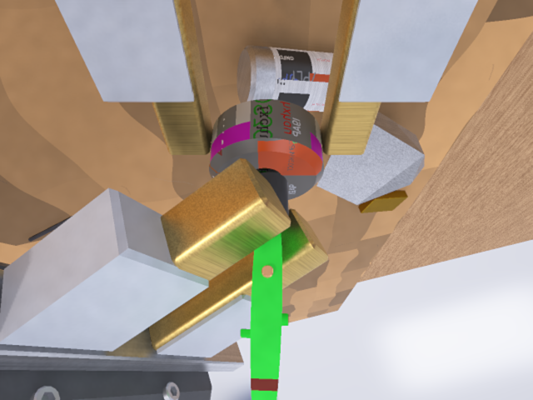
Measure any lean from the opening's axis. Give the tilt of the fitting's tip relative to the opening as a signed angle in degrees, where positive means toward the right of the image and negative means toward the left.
+2°

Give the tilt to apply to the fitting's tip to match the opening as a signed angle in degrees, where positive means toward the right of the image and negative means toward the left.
-2°

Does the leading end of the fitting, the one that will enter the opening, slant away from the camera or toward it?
away

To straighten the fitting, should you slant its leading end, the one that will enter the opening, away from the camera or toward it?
toward

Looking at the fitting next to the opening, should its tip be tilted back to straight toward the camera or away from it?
Its tip should be tilted back toward the camera.

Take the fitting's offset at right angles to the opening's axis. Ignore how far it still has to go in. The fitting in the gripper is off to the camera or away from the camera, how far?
To the camera, 14.9 mm.

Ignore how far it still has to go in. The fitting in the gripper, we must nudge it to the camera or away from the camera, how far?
Away from the camera, 14.9 mm.

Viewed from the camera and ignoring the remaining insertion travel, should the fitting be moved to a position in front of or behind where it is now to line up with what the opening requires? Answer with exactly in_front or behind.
behind

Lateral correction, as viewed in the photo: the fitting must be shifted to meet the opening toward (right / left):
Left

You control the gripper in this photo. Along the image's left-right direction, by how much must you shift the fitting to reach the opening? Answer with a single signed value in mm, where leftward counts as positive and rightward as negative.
+1.5 mm
